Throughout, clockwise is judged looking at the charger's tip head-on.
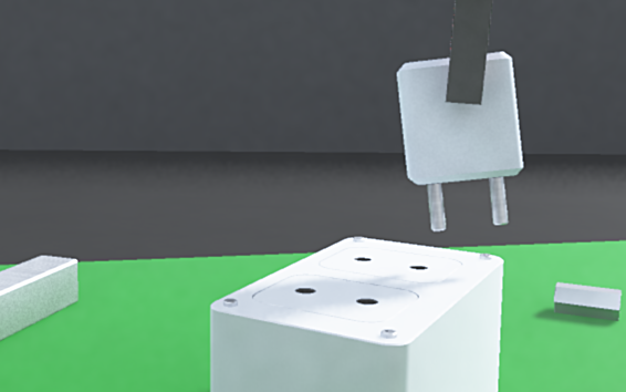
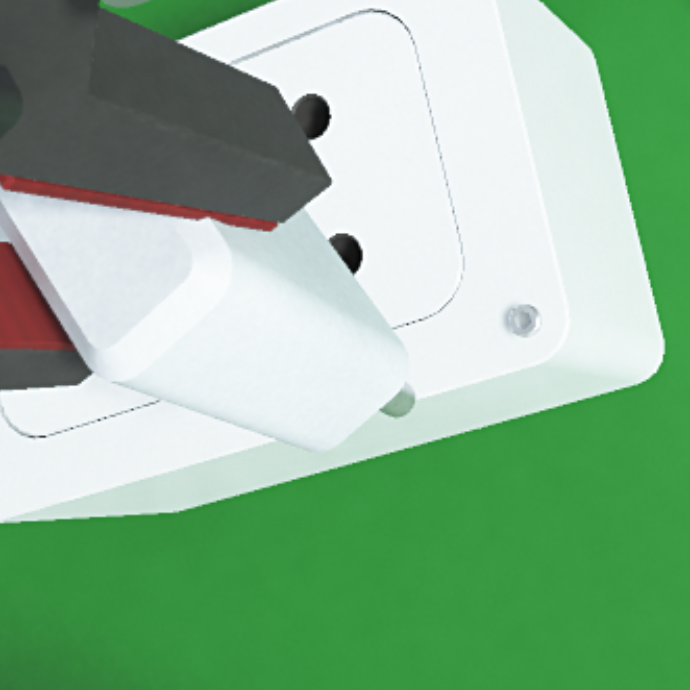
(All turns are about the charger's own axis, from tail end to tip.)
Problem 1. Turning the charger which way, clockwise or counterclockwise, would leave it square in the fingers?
counterclockwise
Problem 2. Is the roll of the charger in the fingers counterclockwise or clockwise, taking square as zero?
clockwise
